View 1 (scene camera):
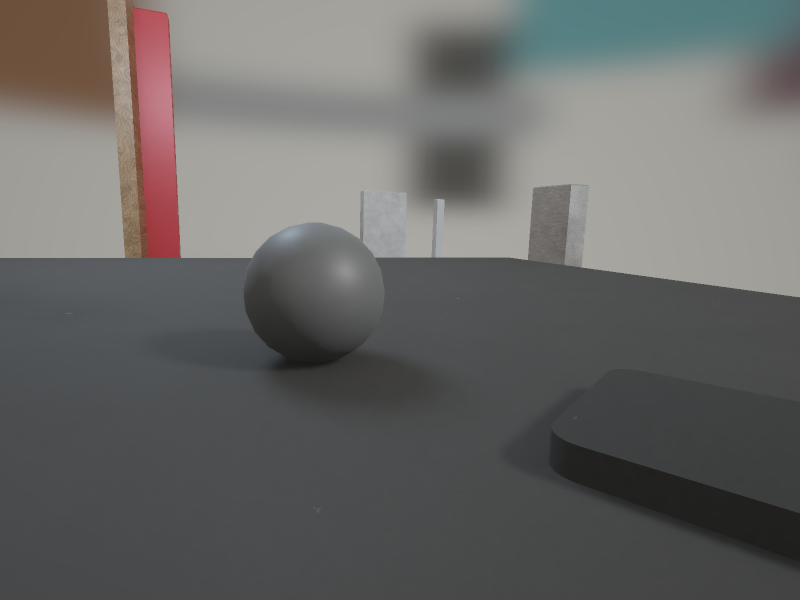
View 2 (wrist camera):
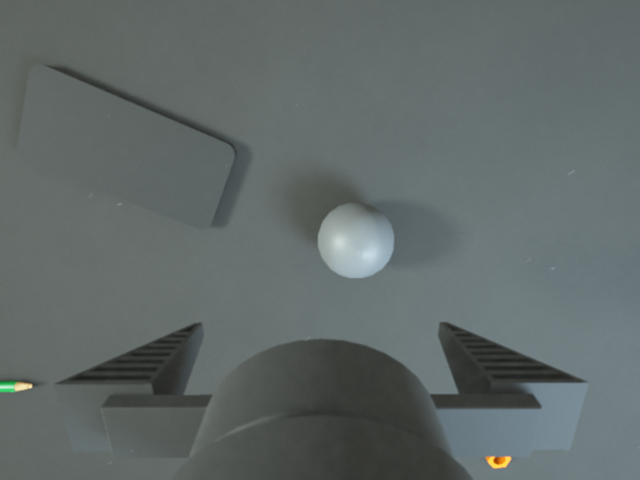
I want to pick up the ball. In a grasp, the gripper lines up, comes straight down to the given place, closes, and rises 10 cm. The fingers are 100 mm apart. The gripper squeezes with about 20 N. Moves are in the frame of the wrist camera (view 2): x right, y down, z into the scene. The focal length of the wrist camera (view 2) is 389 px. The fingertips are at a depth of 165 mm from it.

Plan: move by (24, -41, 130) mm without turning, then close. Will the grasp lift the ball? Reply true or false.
true

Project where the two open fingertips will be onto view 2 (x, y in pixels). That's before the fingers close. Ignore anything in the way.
(286, 236) and (418, 235)

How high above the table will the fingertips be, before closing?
12 mm

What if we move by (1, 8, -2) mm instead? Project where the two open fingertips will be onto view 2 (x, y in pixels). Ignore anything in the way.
(204, 349) and (442, 348)

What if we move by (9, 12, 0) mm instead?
(224, 357) and (459, 356)

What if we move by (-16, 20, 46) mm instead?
(198, 346) and (382, 346)

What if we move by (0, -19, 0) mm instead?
(203, 285) and (438, 284)

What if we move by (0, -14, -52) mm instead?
(150, 323) and (492, 322)

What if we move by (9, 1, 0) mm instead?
(224, 331) and (460, 330)

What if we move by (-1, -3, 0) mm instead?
(200, 322) and (435, 321)

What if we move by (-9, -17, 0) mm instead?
(182, 290) and (417, 289)
